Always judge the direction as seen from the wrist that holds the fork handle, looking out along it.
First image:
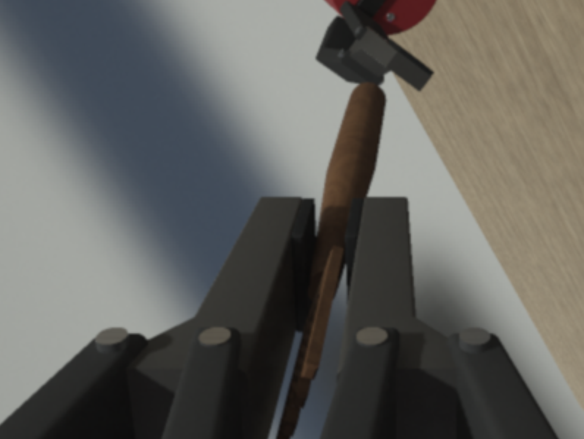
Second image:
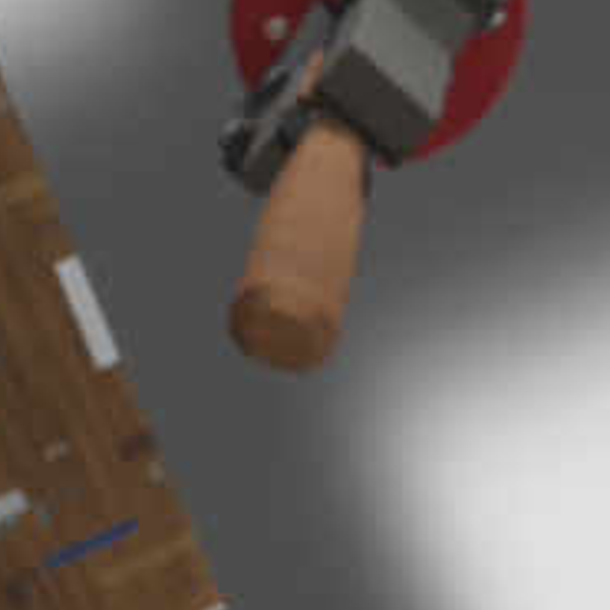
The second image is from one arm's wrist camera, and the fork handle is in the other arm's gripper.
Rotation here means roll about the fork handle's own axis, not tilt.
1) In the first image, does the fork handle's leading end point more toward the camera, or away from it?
Away

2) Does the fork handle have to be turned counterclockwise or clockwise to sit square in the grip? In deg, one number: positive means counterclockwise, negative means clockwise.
20

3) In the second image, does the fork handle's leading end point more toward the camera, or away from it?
Toward

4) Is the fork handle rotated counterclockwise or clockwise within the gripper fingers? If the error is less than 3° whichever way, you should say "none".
Clockwise
